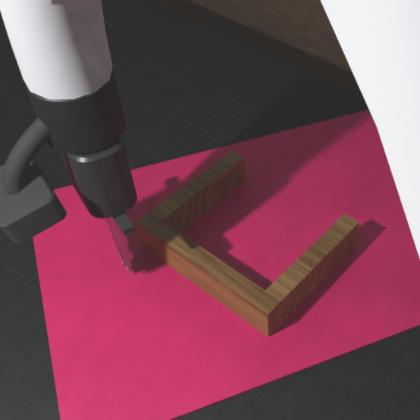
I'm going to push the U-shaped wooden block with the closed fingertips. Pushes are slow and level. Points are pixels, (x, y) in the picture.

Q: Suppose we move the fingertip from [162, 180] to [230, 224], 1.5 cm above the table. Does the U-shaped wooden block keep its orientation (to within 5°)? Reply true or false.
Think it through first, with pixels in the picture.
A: In the picture, it goes mostly right.
The center of mass is at [235, 245].
The push's line passes above the center of mass.
Pushing right, above the center of mass, turns it clockwise.
Answer: false
